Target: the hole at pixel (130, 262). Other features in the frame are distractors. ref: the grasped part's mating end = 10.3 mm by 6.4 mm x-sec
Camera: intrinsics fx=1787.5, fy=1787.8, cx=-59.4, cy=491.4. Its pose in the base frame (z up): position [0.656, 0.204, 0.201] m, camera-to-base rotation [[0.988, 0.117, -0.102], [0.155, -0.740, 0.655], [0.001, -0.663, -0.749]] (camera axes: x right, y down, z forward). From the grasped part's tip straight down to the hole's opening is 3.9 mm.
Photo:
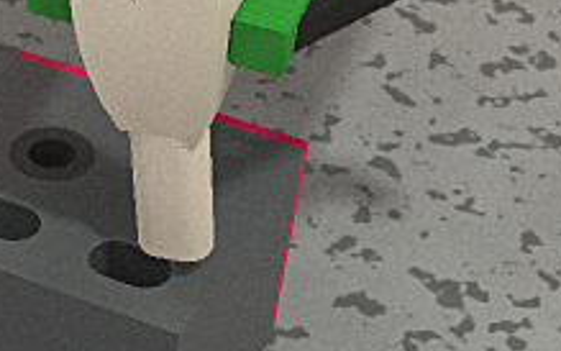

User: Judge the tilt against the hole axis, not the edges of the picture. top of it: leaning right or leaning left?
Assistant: left
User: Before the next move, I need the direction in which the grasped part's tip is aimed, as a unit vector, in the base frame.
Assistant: [0.15, 0.00, -0.99]
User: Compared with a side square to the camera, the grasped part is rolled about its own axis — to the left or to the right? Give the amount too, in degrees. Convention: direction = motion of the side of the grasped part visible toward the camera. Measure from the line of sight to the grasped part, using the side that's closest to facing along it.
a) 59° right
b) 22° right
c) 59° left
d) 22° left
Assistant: d
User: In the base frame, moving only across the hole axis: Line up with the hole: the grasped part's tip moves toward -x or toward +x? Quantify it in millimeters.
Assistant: -x, 5.9 mm
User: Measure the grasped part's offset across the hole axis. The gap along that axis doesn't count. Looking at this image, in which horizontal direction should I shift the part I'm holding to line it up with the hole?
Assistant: To the left.
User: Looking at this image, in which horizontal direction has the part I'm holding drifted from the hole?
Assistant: To the right.
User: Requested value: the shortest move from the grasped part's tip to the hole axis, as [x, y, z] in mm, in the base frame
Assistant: [-5.9, -0.1, 0.0]
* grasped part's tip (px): [176, 244]
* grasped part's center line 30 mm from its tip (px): [164, 54]
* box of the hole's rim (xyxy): [88, 239, 171, 286]
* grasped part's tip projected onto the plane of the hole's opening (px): [173, 266]
